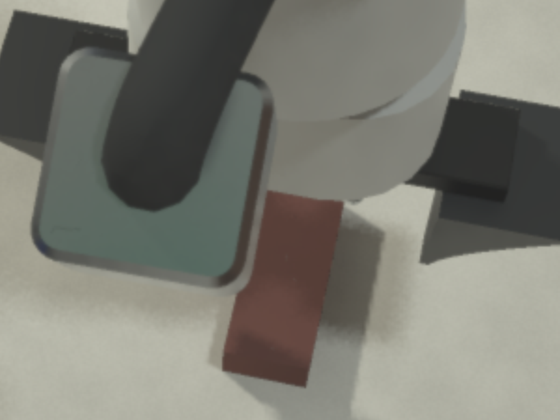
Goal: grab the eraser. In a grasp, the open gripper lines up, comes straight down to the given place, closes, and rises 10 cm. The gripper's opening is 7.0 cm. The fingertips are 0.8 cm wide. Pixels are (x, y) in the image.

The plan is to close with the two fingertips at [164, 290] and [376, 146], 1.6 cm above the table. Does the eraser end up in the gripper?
No
